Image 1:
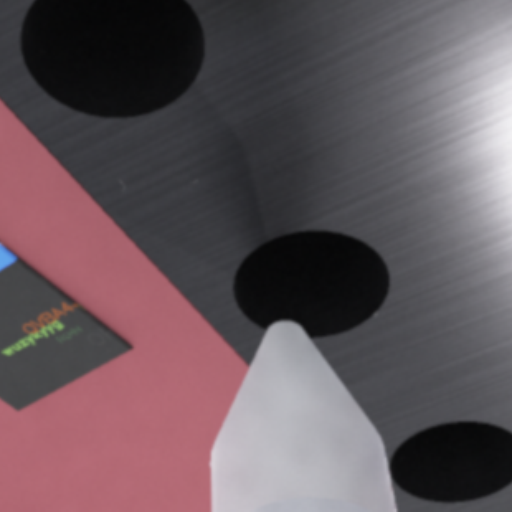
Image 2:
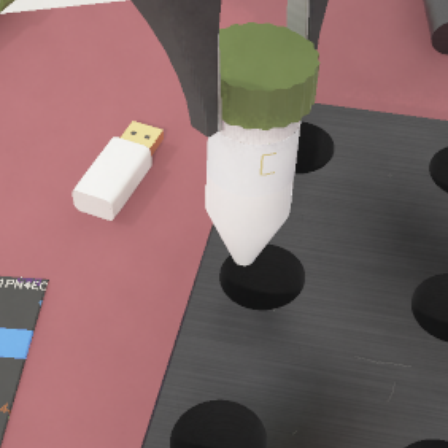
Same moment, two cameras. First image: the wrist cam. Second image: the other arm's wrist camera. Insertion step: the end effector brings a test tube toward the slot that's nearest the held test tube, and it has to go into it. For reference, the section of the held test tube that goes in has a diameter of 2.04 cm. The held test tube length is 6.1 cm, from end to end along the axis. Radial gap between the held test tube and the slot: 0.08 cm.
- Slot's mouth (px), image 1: (311, 286)
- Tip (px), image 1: (285, 335)
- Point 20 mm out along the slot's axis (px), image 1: (328, 423)
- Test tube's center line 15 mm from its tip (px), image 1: (295, 434)
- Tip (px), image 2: (243, 258)
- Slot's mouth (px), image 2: (262, 276)
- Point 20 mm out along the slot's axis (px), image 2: (262, 223)
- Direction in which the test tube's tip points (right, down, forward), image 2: [-0.05, 0.74, 0.67]
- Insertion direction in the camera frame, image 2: [0.02, 0.69, 0.73]
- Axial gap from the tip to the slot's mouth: 5.8 mm
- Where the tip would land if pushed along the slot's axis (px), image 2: (243, 273)
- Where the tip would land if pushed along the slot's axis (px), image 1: (281, 299)
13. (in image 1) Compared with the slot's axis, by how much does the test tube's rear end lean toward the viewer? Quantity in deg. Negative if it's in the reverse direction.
+6
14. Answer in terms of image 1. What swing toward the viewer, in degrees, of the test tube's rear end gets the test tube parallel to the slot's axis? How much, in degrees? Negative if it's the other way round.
-6
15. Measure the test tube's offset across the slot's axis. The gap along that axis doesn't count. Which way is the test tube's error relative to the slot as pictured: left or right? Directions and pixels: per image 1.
Left
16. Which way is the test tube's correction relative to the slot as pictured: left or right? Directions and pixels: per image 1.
Right
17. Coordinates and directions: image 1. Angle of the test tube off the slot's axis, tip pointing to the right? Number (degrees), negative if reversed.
0
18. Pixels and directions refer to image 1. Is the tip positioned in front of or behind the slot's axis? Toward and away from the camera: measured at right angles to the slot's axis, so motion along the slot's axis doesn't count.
Behind
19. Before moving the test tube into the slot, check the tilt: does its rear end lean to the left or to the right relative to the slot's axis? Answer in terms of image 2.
Right
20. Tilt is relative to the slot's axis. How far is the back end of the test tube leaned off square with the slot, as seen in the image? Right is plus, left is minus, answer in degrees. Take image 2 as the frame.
4°
